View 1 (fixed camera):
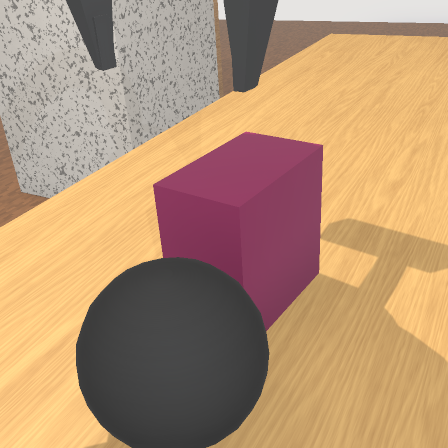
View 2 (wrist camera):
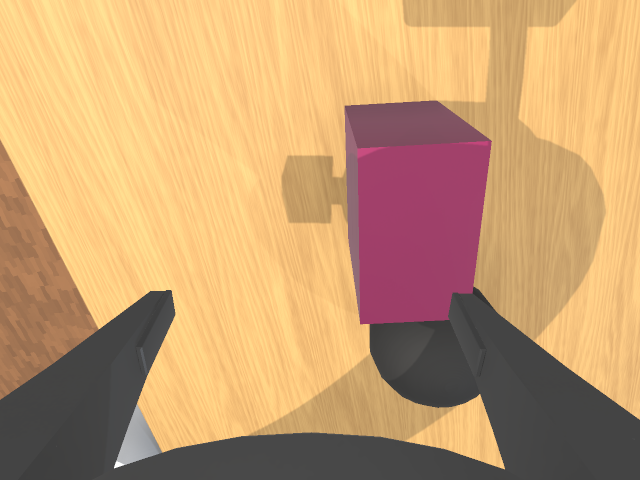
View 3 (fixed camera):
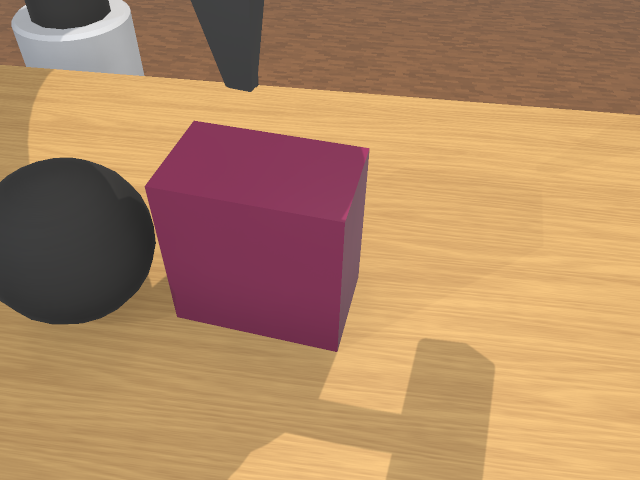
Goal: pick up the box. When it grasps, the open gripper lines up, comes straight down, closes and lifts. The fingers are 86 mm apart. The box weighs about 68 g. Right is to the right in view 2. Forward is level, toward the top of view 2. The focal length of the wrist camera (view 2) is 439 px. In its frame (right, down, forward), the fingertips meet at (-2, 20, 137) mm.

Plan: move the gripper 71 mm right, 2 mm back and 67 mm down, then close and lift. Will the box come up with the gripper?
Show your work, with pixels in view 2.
Open fingertips: (375, 216) and (565, 218)
Their height above the table: 47 mm
Way in: a finger hits the box at (383, 258).
Answer: No.

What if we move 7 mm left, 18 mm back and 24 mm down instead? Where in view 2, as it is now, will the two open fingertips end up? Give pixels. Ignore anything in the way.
(181, 303) and (408, 305)

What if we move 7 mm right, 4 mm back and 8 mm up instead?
(191, 329) and (478, 331)

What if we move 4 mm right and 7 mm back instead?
(188, 320) and (458, 322)

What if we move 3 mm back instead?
(175, 310) and (448, 312)
